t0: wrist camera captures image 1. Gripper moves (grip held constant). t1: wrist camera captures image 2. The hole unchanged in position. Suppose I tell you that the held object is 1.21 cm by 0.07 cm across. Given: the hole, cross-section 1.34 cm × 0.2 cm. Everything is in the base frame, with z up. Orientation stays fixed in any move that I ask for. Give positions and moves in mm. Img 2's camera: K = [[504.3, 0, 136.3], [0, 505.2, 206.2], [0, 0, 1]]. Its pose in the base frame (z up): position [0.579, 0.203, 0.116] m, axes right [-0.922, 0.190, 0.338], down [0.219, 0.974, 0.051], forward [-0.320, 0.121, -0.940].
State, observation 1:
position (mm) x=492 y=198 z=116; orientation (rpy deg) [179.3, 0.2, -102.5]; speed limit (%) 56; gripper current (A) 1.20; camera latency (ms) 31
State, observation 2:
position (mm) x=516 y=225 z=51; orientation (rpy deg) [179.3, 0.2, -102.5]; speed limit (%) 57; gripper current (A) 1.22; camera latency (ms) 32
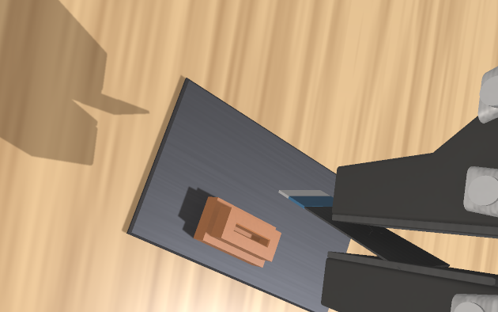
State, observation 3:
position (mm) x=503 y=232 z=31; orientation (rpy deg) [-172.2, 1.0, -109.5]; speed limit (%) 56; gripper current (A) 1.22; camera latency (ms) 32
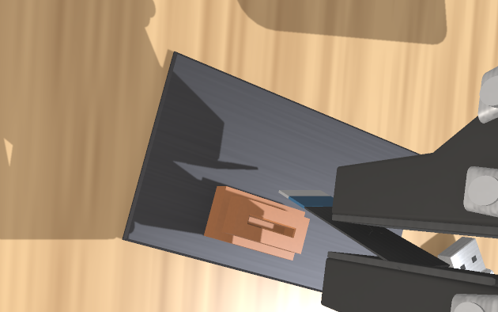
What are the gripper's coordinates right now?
x=503 y=232 z=31

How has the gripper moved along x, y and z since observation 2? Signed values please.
x=-13 y=7 z=-20

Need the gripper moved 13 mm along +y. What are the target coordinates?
x=503 y=245 z=31
